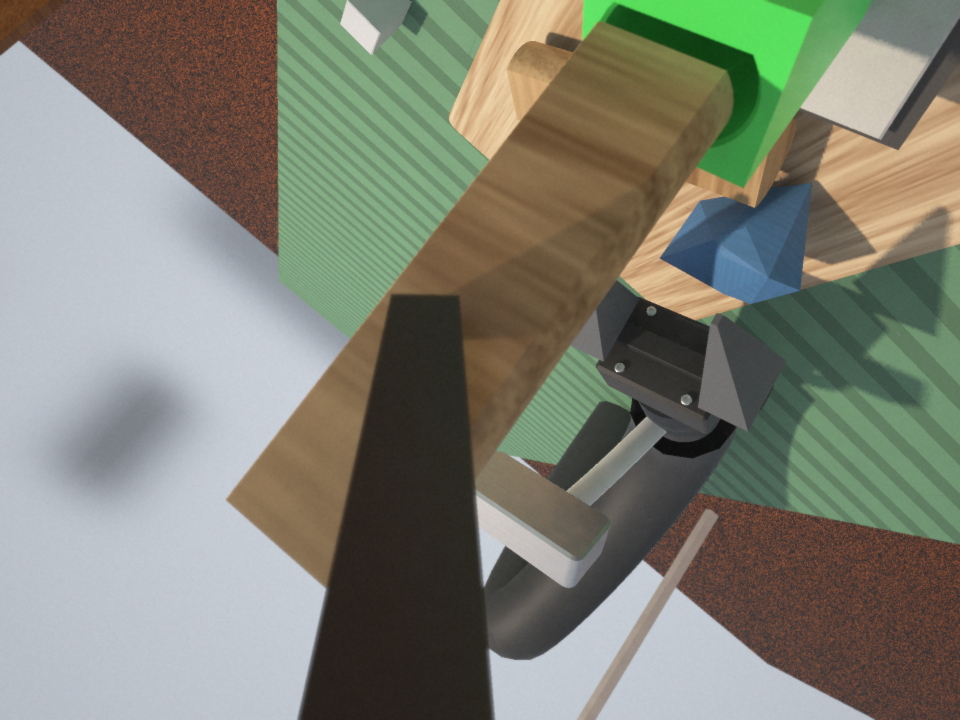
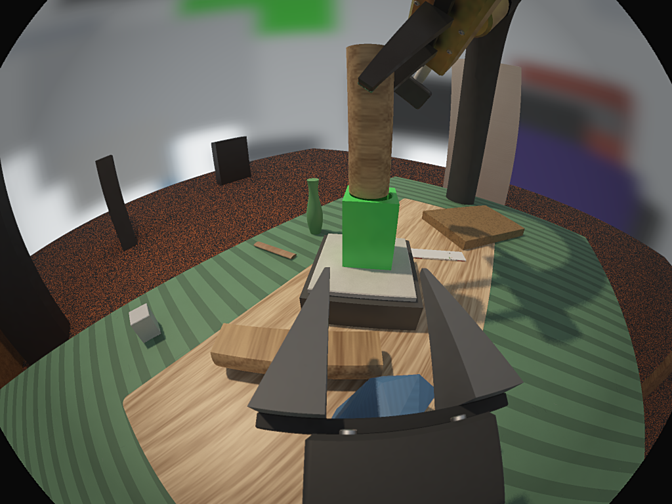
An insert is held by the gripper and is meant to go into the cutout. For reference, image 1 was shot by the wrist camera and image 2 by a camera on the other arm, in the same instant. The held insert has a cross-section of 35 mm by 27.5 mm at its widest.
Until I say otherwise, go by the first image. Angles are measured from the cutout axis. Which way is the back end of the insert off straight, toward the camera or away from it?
Away from the camera, by 5°.

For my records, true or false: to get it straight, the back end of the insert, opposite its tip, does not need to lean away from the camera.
True

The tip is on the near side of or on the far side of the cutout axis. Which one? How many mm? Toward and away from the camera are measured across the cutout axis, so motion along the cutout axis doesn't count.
1.1 mm to the far side

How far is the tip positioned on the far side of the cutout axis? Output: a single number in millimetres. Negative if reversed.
1.1

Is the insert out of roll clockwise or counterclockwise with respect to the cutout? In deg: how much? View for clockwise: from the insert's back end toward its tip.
0 degrees

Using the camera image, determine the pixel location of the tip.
(656, 81)

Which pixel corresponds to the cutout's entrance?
(672, 75)

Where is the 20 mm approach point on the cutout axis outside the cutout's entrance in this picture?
(621, 139)

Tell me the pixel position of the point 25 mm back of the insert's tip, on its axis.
(591, 168)

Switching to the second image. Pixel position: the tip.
(368, 190)

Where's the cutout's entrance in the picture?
(371, 193)

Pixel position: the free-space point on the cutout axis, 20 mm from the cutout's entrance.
(372, 171)

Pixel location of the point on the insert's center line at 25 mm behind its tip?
(369, 162)

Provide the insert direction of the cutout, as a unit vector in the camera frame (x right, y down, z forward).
[0.02, 0.85, 0.52]

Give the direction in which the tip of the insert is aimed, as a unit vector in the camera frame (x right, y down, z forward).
[0.04, 0.80, 0.59]

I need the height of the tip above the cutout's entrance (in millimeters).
2.7

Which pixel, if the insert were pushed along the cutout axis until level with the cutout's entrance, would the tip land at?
(368, 193)

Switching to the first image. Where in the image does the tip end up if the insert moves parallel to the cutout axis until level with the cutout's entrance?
(662, 73)
